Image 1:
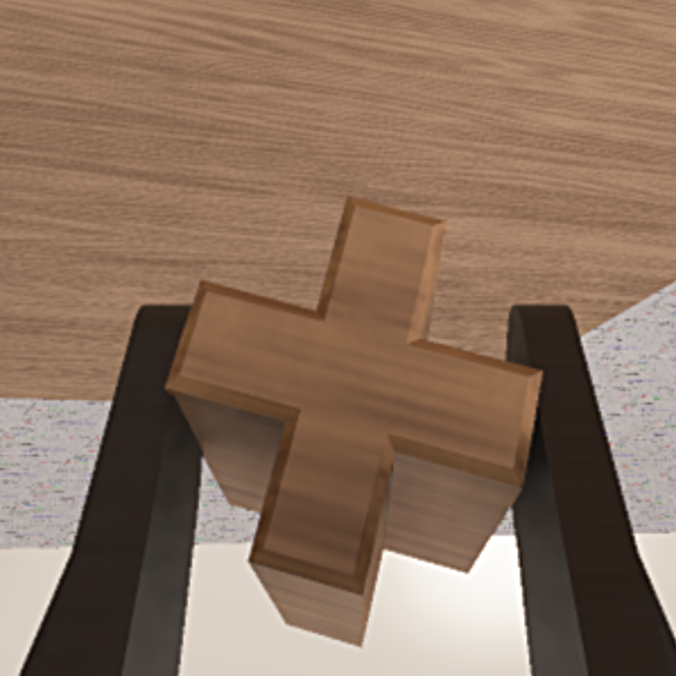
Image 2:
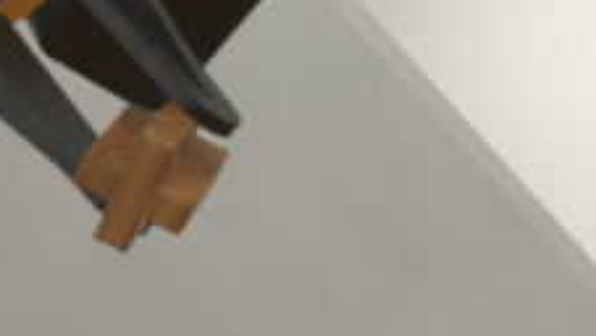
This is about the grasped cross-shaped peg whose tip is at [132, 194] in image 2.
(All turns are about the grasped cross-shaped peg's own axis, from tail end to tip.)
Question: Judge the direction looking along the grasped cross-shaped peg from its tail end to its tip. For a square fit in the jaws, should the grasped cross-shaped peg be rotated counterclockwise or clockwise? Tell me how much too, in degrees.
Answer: counterclockwise, 15°
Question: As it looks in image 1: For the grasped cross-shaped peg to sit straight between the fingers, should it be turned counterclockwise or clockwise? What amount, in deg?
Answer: counterclockwise, 15°
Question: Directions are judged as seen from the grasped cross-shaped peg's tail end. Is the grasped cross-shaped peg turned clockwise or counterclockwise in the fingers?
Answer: clockwise
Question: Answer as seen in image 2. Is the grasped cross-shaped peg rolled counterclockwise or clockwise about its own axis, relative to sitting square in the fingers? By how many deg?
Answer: counterclockwise, 15°
